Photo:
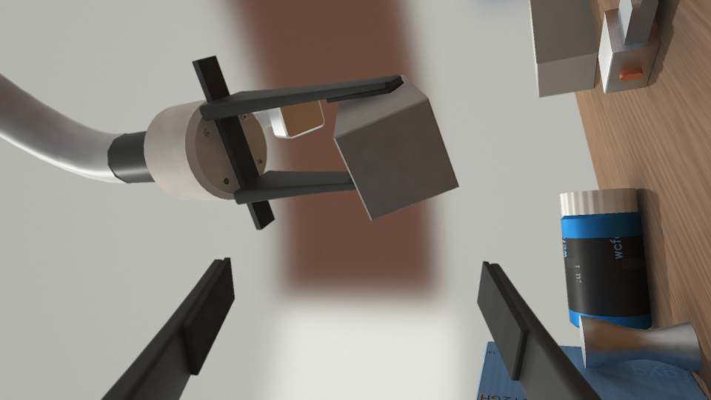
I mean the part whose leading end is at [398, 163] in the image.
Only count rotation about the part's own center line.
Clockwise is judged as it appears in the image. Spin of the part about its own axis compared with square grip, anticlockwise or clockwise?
Anticlockwise
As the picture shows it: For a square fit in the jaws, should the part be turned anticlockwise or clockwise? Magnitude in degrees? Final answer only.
Clockwise, 9°
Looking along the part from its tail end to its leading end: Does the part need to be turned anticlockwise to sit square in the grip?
Yes
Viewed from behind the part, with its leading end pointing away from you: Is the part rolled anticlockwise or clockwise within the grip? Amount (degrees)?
Clockwise, 9°
